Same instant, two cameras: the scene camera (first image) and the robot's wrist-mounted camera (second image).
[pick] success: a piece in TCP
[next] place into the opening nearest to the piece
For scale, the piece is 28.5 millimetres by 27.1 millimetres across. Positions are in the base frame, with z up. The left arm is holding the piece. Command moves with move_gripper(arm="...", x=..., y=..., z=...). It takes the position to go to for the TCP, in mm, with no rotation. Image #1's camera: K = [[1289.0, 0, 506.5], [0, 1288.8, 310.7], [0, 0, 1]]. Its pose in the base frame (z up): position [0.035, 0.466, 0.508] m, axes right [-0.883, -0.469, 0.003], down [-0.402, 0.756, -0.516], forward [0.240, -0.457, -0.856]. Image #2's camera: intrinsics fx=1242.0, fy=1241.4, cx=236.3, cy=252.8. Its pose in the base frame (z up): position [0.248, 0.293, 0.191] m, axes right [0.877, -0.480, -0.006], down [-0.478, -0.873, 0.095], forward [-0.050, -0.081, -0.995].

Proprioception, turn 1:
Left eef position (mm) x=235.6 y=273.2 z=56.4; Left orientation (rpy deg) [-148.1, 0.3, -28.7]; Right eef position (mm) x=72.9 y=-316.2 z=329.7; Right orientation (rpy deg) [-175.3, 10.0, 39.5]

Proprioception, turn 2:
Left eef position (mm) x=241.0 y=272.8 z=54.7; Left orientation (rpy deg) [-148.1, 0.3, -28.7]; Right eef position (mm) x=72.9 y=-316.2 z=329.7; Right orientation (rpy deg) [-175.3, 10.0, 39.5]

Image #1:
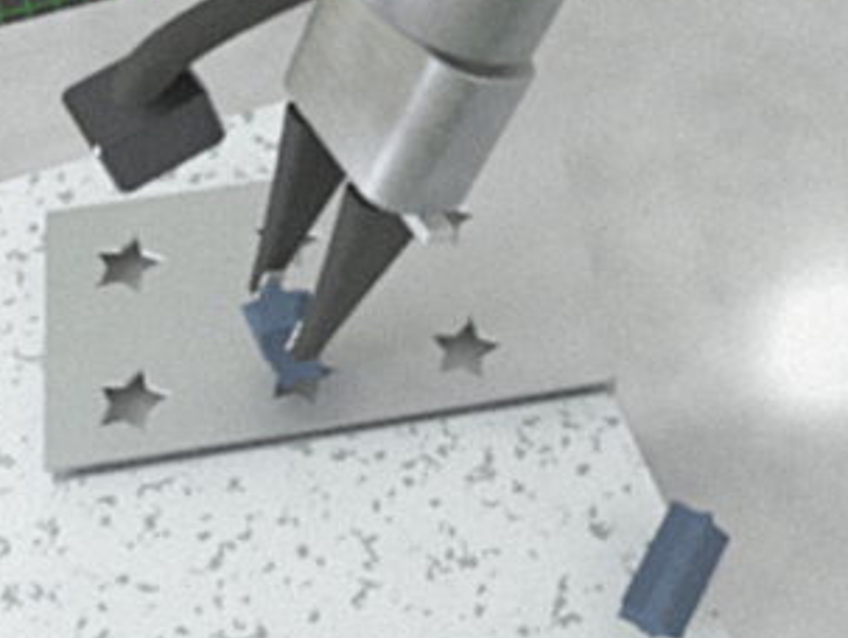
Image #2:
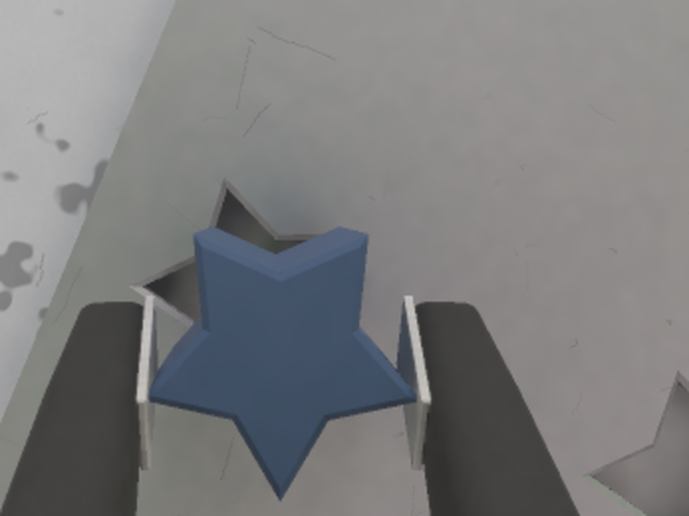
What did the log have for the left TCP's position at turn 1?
x=235.6 y=273.2 z=56.4
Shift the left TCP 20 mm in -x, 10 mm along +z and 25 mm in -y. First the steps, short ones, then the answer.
Now at x=241.0 y=272.8 z=54.7
Move by x=-20.0 y=-25.0 z=10.0
x: 241.0 - 20.0 = 221.0
y: 272.8 - 25.0 = 247.8
z: 54.7 + 10.0 = 64.7
=> move_gripper(arm="left", x=221.0, y=247.8, z=64.7)
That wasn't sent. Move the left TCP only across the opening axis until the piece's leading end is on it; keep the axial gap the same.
move_gripper(arm="left", x=238.9, y=275.8, z=54.7)
